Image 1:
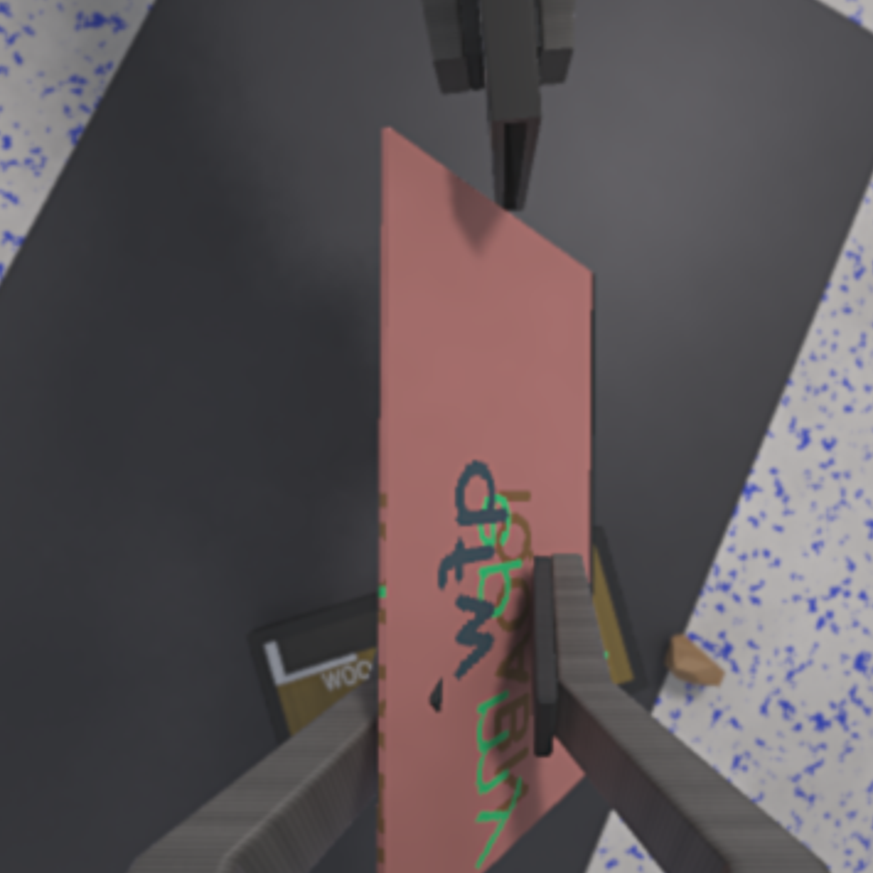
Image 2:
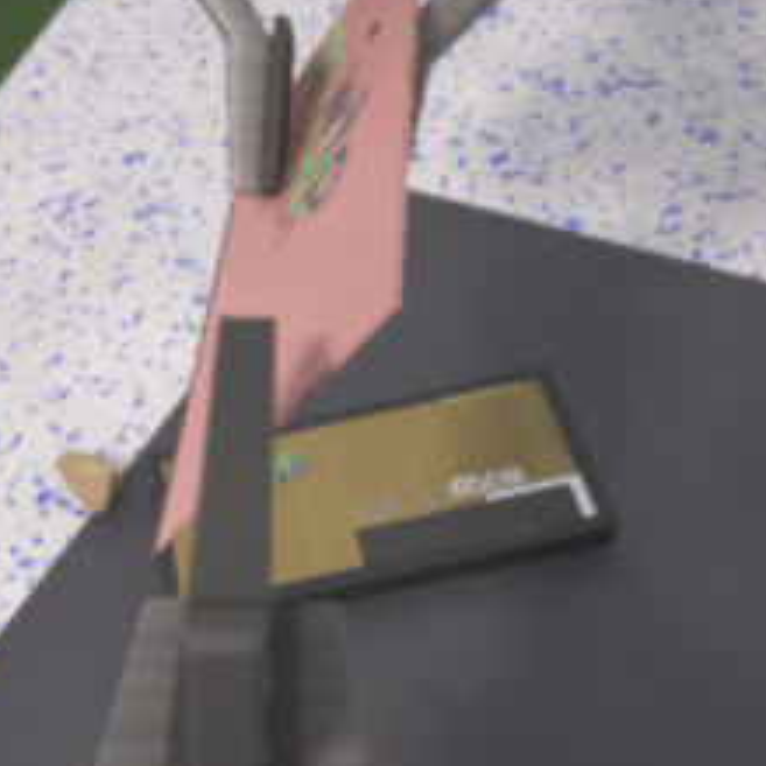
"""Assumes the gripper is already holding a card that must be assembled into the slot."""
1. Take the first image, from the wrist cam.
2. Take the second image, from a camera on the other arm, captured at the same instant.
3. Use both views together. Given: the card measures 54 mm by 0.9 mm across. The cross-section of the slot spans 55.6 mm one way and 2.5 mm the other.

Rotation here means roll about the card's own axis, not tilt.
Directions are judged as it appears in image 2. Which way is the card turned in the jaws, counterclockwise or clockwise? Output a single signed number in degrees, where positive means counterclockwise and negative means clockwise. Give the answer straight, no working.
-30
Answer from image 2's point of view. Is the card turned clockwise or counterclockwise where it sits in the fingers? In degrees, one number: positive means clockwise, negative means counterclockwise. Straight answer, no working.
30
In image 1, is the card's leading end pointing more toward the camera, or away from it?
away
